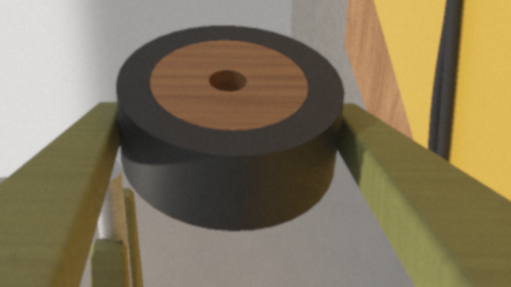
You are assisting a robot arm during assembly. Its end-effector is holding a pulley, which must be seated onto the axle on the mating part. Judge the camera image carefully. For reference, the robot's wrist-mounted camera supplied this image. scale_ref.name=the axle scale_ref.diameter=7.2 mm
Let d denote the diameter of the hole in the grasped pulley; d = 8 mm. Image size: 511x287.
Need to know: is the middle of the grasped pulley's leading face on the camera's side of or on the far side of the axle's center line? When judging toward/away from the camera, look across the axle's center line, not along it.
camera's side

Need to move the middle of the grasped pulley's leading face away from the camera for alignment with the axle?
yes

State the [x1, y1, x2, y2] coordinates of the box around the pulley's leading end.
[121, 91, 334, 233]

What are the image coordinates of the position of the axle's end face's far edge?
(106, 157)

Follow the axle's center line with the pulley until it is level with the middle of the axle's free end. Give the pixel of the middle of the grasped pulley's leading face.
(224, 175)

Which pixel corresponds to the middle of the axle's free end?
(105, 169)

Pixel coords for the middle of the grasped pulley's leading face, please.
(225, 152)

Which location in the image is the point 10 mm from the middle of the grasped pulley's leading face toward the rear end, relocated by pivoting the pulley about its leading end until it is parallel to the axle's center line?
(226, 120)

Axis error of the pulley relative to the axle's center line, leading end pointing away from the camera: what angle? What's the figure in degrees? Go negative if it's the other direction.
-6

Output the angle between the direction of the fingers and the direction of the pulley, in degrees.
71

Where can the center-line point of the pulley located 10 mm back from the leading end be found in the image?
(226, 117)

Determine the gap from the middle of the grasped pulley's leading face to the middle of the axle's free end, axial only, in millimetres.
8

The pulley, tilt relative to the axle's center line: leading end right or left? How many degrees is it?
1° left
